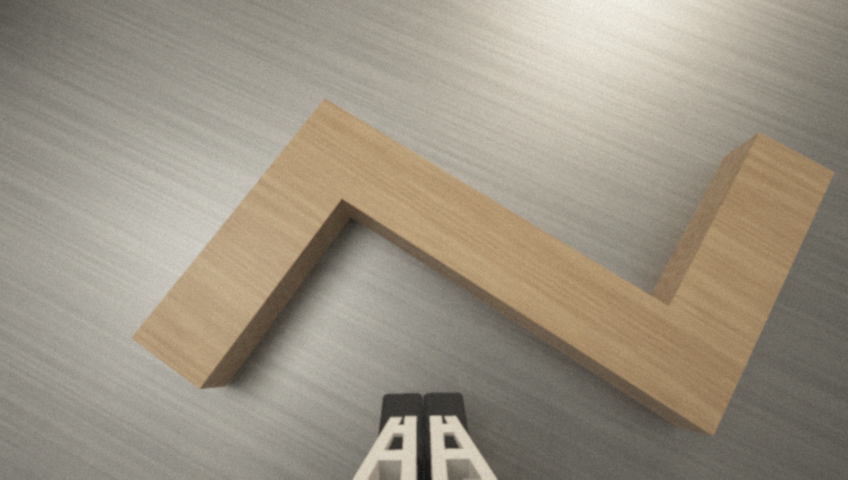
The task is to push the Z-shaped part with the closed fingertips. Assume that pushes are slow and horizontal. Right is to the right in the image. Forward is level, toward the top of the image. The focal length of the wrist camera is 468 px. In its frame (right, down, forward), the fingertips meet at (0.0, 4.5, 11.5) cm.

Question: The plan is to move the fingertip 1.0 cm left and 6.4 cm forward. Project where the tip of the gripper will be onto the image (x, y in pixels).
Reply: (386, 179)

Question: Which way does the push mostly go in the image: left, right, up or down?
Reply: up

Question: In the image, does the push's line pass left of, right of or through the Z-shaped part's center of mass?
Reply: Left of it

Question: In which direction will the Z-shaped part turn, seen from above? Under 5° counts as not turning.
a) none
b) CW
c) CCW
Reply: b
